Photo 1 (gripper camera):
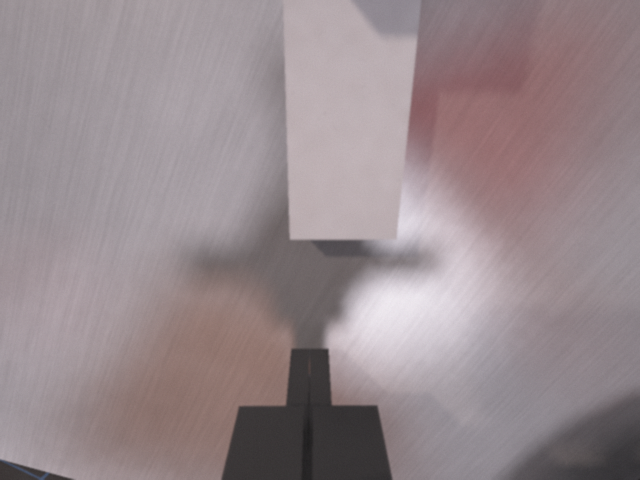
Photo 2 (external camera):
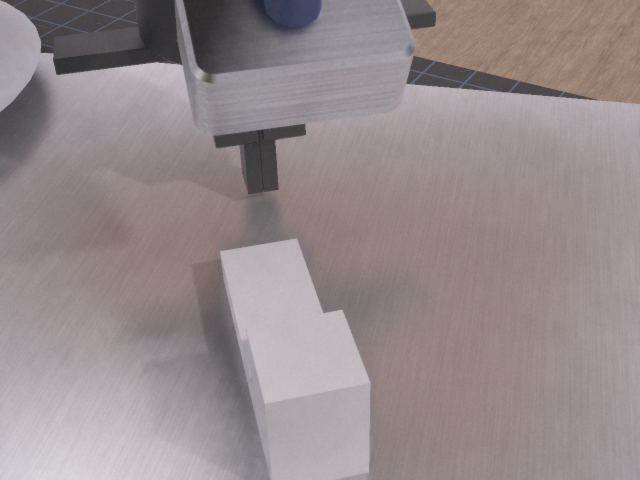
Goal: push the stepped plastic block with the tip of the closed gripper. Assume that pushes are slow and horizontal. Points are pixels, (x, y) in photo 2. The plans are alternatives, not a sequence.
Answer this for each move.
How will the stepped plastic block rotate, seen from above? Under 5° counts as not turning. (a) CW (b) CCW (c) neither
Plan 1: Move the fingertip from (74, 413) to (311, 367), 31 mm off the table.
b
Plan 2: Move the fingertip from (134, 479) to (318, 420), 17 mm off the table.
b
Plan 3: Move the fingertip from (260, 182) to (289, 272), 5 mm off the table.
c
